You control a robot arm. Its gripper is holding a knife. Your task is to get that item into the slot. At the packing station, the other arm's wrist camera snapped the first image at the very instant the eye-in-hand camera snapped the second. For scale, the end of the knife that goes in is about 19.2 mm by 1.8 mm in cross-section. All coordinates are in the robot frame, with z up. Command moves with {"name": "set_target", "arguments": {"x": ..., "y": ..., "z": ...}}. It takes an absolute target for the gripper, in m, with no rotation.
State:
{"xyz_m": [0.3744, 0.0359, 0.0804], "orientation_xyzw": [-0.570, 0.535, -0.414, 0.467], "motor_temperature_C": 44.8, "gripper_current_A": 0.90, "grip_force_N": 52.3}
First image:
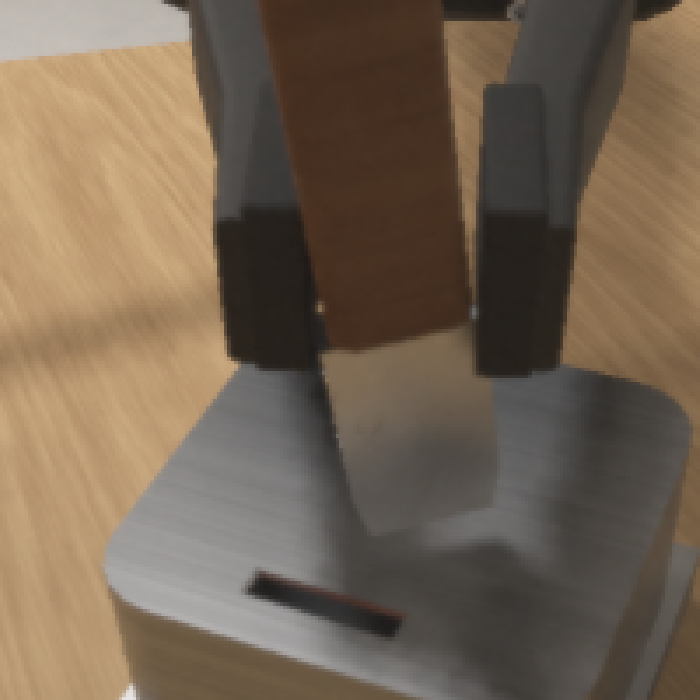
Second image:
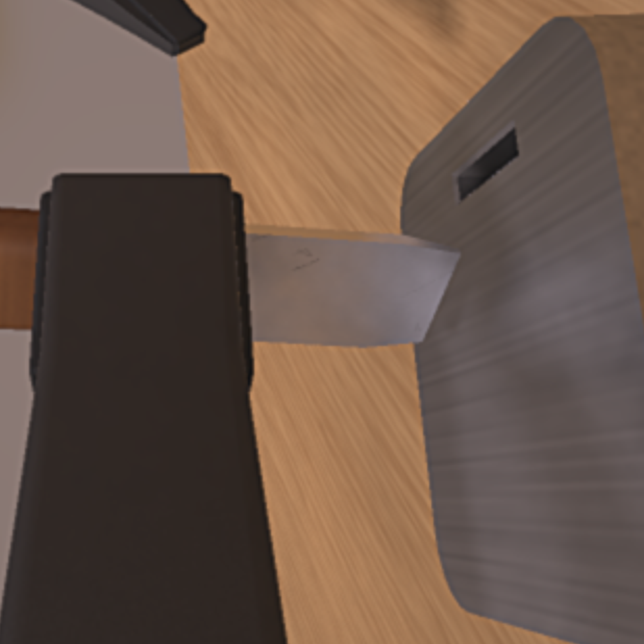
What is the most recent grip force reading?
52.3 N
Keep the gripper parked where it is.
{"name": "set_target", "arguments": {"x": 0.3744, "y": 0.0359, "z": 0.0804}}
